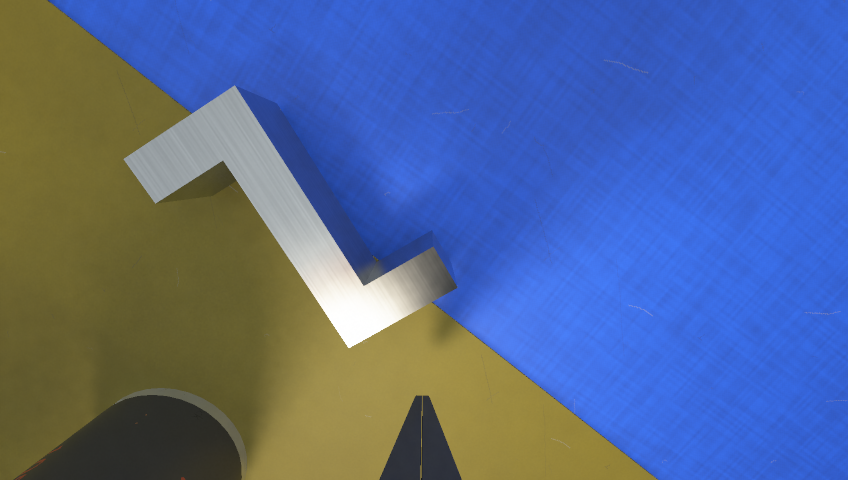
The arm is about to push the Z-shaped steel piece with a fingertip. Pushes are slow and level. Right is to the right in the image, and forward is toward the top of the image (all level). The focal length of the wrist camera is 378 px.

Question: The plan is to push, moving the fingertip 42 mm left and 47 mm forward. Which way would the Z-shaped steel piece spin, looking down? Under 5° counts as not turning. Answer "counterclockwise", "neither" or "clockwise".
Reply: clockwise

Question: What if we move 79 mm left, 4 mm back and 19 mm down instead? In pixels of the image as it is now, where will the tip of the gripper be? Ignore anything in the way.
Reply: (228, 380)

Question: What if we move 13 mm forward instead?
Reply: (422, 366)
